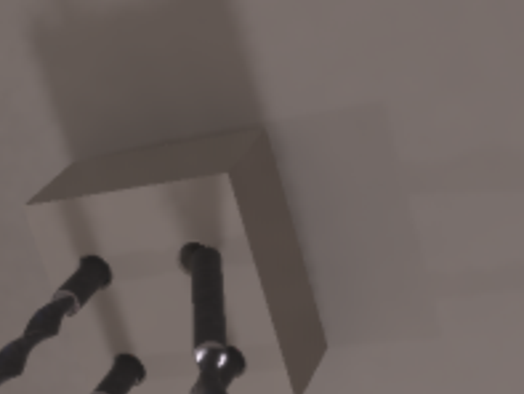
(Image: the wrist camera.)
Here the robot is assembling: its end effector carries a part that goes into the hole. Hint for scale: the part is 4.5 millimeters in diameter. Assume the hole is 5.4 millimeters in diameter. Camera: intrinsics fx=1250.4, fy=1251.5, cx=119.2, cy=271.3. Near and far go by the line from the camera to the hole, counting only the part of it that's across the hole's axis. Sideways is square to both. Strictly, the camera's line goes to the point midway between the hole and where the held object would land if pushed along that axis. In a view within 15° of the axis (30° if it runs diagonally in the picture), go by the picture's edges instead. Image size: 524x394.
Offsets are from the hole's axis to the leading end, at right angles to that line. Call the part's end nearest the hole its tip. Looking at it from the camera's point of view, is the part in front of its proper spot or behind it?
front
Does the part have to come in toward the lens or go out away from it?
out
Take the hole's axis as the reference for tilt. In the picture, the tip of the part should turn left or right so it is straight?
right
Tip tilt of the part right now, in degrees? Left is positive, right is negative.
+20.4°
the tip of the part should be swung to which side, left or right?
right
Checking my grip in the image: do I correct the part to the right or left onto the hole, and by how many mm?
Left, 1 mm
